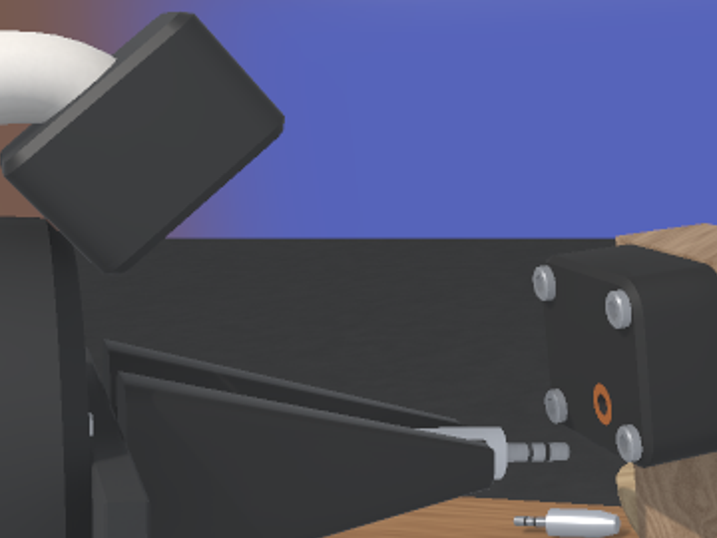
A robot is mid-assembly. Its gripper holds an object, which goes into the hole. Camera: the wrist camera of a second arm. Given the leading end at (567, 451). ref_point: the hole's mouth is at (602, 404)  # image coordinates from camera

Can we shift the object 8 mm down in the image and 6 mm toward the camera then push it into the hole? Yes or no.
No. That move goes the wrong way. Tilt the object's rear end 10° down in the image, pivoting on its leading end. Move the object 8 mm up in the image and 6 mm toward the camera. Then slide it straight in.

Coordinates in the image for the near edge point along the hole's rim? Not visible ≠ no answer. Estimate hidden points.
(606, 403)

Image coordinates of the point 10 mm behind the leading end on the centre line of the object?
(519, 452)

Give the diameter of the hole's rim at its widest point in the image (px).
22 px

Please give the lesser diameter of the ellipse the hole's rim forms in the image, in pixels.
9 px

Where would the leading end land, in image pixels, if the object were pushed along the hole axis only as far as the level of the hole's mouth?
(599, 444)
